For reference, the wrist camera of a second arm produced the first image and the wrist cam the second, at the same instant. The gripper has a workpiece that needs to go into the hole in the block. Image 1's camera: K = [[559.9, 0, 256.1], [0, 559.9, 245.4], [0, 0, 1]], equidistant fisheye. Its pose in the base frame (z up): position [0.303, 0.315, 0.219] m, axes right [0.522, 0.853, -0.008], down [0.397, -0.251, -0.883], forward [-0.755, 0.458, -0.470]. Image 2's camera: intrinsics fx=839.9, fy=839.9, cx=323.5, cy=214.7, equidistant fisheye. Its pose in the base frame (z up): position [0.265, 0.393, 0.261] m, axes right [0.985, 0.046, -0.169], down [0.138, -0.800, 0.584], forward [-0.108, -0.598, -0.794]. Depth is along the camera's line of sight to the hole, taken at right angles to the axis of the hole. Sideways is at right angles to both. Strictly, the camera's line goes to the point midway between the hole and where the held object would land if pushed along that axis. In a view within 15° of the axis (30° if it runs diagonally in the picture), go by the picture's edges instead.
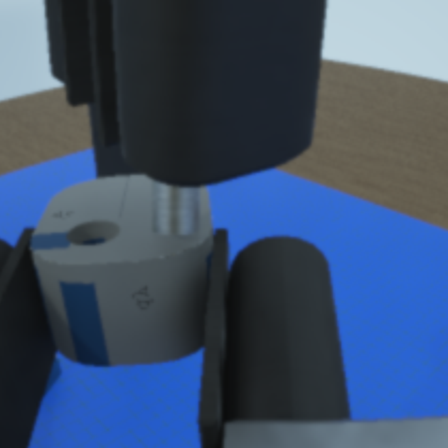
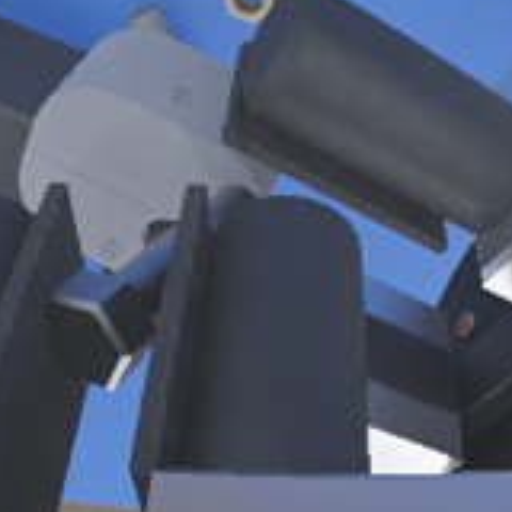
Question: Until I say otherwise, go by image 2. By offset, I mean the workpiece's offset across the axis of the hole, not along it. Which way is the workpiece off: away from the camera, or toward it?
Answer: toward
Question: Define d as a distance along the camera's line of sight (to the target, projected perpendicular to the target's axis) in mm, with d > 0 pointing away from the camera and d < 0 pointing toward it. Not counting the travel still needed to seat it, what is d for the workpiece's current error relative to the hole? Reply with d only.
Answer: -11
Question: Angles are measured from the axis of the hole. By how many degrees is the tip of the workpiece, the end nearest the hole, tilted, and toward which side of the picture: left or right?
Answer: 16° to the right
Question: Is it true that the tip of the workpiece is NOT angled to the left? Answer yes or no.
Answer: yes
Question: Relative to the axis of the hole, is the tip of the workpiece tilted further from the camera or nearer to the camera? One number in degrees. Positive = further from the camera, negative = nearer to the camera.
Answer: +5
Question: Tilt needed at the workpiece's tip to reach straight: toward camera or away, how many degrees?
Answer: Toward, 5°
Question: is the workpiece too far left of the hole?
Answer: no
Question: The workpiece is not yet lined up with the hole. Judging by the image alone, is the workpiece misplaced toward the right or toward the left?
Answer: Toward the right
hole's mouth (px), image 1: (93, 232)
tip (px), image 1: (175, 230)
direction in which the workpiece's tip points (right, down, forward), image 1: [-0.02, 0.98, 0.20]
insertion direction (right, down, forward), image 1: [0.01, 0.88, 0.47]
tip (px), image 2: (238, 208)
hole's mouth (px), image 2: (171, 243)
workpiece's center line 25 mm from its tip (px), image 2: (109, 319)
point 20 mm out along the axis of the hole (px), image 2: (113, 362)
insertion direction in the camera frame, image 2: [0.17, -0.59, 0.79]
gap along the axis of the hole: 0.002 m
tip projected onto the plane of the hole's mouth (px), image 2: (243, 198)
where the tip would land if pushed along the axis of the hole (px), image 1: (176, 244)
